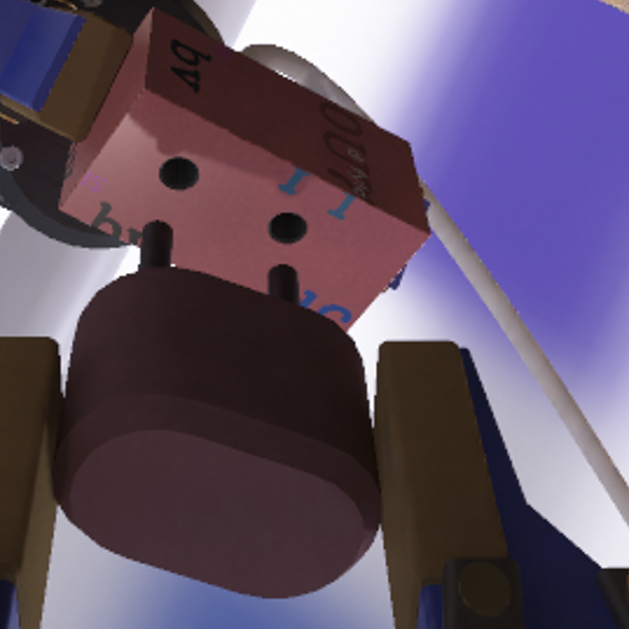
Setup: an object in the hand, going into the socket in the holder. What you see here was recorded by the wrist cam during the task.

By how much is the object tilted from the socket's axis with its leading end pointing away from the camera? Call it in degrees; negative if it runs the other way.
1
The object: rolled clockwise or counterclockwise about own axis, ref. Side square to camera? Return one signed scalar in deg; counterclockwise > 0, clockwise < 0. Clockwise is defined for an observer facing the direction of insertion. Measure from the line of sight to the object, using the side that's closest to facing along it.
-22
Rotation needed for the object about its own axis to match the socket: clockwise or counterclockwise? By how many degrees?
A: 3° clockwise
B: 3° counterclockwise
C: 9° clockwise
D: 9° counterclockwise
C
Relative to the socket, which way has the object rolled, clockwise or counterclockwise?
counterclockwise
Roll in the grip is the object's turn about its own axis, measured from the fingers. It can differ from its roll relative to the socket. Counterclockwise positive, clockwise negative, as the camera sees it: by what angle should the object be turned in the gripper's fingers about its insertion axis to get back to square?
23°
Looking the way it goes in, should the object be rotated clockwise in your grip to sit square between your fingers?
No
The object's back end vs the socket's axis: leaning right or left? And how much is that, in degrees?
0°
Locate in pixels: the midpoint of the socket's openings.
x=233, y=201
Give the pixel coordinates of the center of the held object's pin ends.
x=220, y=252
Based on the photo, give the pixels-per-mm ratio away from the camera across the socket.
5.4
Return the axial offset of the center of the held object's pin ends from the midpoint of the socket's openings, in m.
0.0104 m
